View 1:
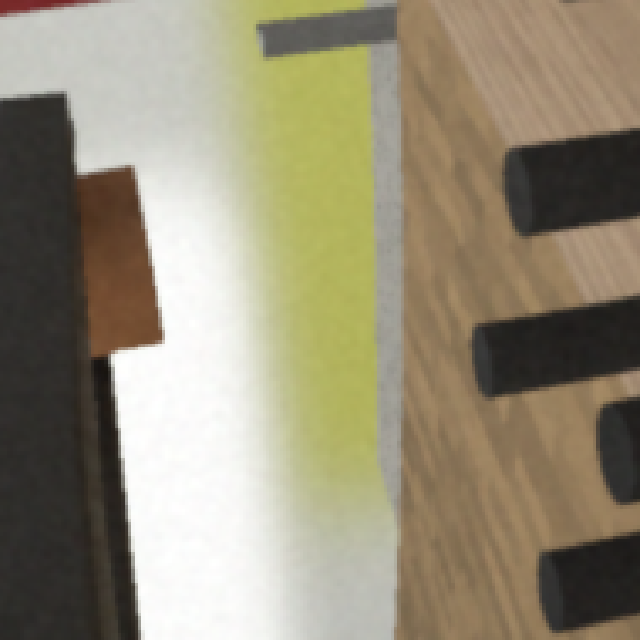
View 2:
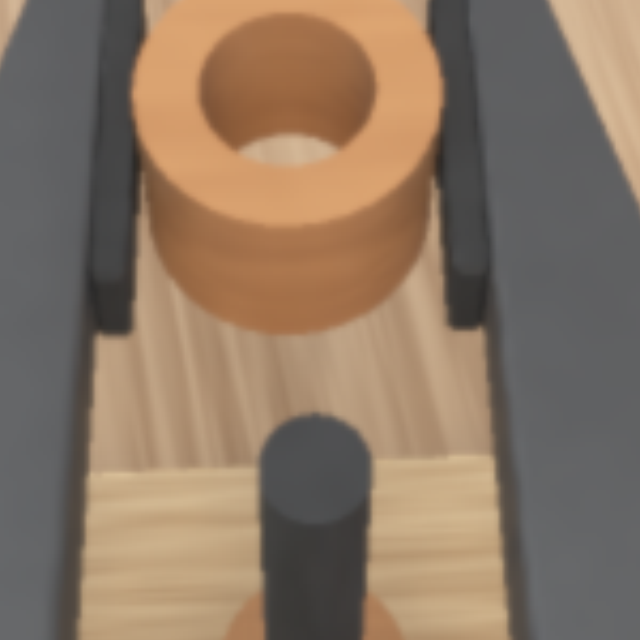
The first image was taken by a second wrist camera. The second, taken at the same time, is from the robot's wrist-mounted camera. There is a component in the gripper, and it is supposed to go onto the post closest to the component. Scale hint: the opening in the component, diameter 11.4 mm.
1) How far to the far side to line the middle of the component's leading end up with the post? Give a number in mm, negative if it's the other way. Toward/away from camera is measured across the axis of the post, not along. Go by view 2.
-0.5
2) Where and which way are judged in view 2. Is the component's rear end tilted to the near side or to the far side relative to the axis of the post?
near side
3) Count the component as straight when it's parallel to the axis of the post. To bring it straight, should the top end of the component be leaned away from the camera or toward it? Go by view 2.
Lean it 3 degrees away from the camera.
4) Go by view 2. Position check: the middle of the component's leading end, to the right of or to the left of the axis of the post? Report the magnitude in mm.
left, 1.9 mm
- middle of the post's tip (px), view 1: (516, 192)
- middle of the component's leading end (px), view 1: (149, 254)
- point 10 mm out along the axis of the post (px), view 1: (429, 206)
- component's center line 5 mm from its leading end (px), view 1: (103, 262)
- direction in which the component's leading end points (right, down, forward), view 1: [0.98, -0.18, -0.01]
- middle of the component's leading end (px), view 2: (289, 206)
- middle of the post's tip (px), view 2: (315, 467)
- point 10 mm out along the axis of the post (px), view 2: (315, 413)
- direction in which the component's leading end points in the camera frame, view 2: [-0.01, 0.62, 0.79]
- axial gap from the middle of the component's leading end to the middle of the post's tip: 40.4 mm
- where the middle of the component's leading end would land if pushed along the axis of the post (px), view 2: (292, 461)
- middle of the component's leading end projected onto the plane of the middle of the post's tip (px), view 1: (513, 200)
